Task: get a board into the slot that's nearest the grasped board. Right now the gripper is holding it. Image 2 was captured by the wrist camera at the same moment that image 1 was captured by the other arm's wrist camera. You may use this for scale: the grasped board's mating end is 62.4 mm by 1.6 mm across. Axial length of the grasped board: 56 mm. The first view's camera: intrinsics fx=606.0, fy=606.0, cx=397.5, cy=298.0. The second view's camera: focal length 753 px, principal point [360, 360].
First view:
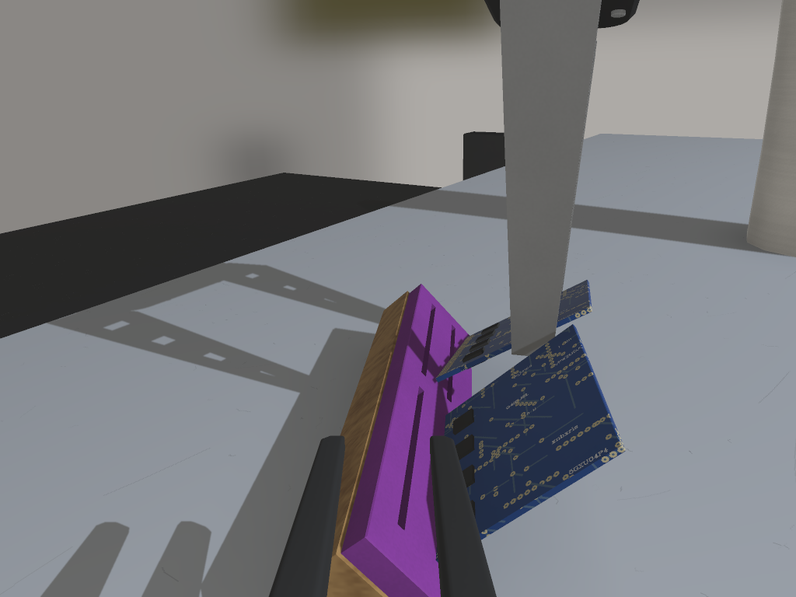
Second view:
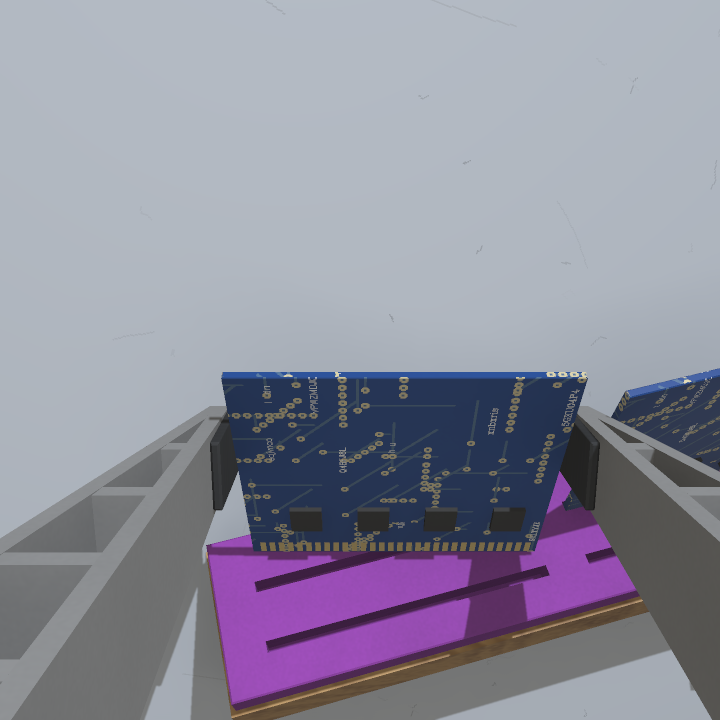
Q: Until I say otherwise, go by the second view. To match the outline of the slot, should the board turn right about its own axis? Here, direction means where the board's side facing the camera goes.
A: yes
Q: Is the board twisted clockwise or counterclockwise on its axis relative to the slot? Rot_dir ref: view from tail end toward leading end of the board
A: clockwise
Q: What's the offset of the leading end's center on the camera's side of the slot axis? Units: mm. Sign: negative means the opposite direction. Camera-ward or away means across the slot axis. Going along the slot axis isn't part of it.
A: 0.0
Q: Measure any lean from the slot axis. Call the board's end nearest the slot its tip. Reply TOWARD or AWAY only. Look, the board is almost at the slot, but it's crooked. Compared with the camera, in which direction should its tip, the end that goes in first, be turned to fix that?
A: AWAY
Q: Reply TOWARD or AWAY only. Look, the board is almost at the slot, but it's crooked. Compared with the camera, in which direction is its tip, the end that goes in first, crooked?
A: TOWARD
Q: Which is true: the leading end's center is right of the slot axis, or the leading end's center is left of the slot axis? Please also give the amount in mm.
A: left, 0.1 mm
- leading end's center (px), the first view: [454, 356]
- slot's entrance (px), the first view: [451, 358]
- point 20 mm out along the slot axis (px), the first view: [491, 328]
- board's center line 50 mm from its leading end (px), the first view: [574, 300]
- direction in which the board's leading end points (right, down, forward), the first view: [-0.84, 0.44, 0.33]
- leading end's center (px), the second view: [393, 548]
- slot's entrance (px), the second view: [394, 550]
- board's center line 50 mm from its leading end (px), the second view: [403, 397]
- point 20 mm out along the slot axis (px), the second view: [397, 516]
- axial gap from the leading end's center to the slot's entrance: 1.3 mm
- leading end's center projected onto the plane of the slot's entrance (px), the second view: [393, 550]
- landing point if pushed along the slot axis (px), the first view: [451, 358]
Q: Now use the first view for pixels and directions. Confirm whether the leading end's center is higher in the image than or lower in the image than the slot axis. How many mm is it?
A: 0.0 mm
